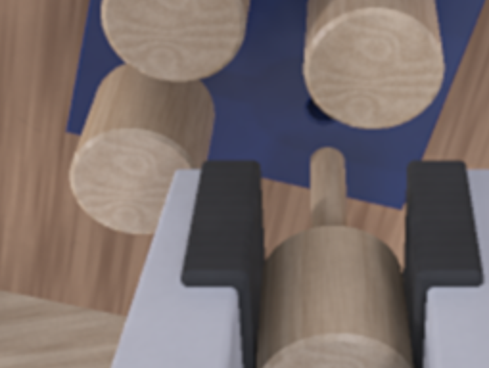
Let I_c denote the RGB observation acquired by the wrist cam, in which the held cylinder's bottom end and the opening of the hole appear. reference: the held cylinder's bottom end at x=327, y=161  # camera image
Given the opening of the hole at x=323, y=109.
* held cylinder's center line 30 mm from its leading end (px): x=334, y=342
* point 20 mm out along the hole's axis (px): x=320, y=198
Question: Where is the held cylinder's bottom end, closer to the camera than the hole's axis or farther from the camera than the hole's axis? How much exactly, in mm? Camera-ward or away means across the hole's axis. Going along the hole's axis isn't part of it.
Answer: closer, 4 mm
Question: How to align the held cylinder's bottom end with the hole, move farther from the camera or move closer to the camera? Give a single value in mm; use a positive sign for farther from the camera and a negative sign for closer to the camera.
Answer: 4
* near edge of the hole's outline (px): x=323, y=95
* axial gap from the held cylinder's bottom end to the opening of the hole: 18 mm
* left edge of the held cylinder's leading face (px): x=310, y=161
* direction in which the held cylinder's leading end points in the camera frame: [-0.04, -0.55, 0.83]
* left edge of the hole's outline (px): x=307, y=108
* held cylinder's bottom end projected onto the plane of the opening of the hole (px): x=328, y=85
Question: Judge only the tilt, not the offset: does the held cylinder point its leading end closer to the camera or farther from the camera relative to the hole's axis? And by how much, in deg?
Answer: closer, 1°
